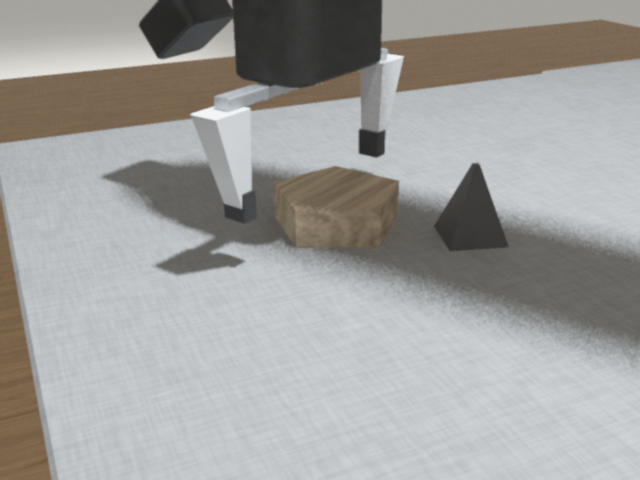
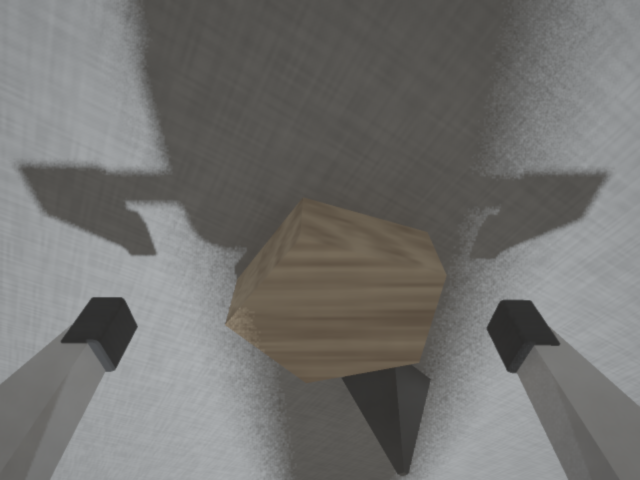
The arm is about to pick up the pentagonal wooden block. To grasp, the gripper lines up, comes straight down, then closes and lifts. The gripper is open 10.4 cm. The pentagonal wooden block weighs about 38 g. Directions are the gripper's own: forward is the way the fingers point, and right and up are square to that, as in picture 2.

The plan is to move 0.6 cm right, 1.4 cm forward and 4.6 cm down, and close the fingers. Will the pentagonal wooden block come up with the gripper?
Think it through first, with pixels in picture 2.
Open fingertips: (199, 361) and (455, 362)
Their height above the table: 1.0 cm
Way in: clear.
The fingers overlap it by 1.0 cm from their tips.
They only catch its edge, so the first finger pushes it aside.
Answer: No

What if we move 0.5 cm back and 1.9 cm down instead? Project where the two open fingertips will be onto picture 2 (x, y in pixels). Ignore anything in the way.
(145, 364) and (478, 366)

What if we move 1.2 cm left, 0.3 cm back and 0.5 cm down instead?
(91, 331) and (449, 333)

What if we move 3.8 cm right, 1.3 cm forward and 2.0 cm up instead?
(265, 228) and (626, 232)

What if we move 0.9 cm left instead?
(100, 312) and (460, 314)
